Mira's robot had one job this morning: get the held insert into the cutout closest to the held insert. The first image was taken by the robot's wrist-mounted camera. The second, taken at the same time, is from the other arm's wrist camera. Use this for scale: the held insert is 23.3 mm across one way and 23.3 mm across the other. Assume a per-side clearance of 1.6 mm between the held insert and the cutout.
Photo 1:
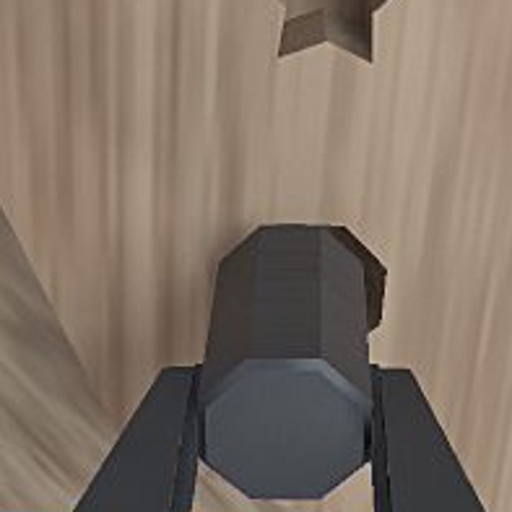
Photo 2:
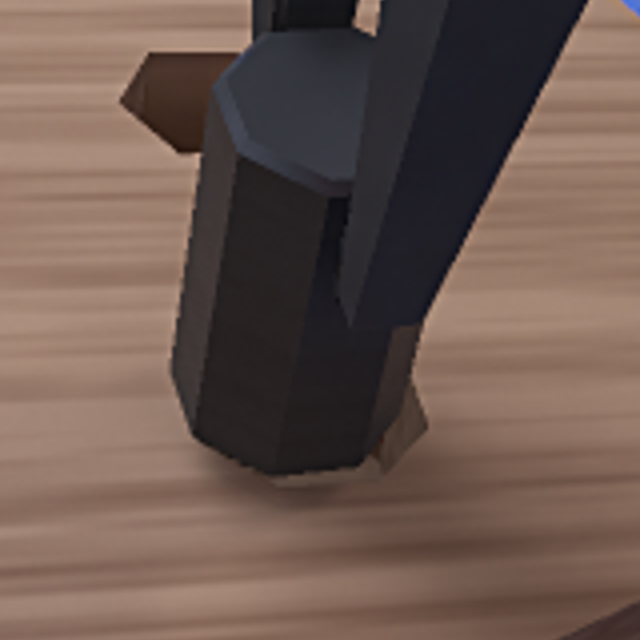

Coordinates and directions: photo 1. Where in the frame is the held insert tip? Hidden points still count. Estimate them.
(291, 285)
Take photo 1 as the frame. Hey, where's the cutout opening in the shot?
(305, 293)
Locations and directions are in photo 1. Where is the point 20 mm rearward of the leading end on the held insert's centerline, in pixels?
(288, 352)
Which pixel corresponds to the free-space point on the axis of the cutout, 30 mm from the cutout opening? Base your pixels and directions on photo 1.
(311, 402)
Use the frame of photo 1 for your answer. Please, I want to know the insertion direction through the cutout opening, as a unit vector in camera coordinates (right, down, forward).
[-0.04, -0.45, 0.89]
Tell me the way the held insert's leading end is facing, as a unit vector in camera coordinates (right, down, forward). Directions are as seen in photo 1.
[-0.01, -0.43, 0.90]
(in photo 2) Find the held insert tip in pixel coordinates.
(283, 398)
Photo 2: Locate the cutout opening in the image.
(302, 397)
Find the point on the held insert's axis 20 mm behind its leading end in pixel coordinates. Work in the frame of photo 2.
(311, 260)
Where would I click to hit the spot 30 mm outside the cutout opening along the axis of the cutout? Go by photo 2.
(349, 178)
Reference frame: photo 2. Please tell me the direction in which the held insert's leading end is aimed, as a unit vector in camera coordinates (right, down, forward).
[-0.15, 0.61, 0.78]
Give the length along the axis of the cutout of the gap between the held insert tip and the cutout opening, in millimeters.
2.5
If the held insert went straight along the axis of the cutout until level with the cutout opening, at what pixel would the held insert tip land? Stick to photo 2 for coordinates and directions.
(280, 415)
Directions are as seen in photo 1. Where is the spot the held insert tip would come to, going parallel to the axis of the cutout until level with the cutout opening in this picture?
(291, 277)
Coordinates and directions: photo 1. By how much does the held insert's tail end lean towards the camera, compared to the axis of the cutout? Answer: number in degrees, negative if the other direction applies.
1
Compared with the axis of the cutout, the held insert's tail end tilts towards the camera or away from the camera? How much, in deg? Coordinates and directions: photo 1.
1 degree towards
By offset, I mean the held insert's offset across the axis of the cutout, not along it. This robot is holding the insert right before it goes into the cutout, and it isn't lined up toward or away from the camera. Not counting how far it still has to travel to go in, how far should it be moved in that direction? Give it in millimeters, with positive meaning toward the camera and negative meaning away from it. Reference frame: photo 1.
-3.3 mm
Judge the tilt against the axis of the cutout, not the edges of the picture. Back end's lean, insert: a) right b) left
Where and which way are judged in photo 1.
b
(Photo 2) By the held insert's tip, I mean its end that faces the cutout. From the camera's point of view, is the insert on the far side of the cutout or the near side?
The near side
